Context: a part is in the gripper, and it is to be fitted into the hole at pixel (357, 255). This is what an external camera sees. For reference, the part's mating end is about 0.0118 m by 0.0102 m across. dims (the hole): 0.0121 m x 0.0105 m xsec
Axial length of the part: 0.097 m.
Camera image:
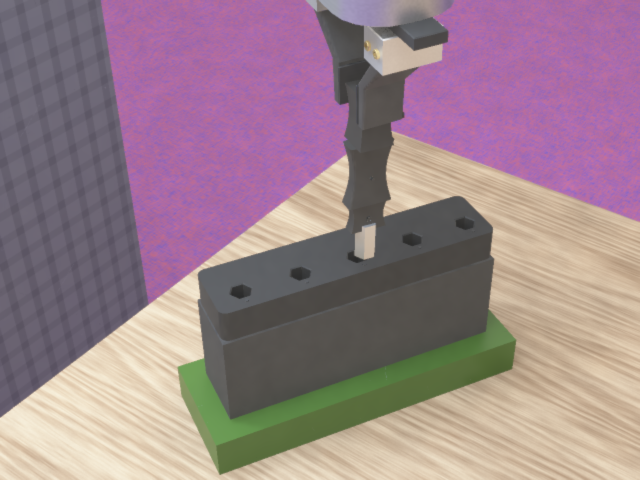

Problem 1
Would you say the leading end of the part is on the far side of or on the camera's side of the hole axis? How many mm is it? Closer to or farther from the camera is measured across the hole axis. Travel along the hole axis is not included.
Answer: Camera's side, 20.3 mm

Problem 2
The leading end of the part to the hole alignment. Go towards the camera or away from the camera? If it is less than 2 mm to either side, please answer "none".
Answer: Away

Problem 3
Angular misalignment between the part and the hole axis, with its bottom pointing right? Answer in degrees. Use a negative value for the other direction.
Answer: -1

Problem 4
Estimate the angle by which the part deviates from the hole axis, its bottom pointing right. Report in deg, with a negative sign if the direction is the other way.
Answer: -1

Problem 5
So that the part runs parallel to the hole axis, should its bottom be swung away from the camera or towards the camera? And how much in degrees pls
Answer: Away, 2 degrees

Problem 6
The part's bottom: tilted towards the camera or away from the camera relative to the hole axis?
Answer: Towards

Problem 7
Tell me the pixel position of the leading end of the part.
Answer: (364, 253)

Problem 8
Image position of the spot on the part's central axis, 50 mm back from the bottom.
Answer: (367, 172)

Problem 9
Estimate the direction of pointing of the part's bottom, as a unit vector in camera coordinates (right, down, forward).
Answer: [0.00, 0.81, 0.59]

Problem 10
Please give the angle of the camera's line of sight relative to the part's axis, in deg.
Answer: 53 degrees

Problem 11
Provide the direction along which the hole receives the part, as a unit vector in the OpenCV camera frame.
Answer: [0.01, 0.79, 0.61]

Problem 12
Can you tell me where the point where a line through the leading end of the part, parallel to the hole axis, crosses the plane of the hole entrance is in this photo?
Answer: (364, 279)

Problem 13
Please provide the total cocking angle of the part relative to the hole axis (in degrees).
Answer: 2 degrees
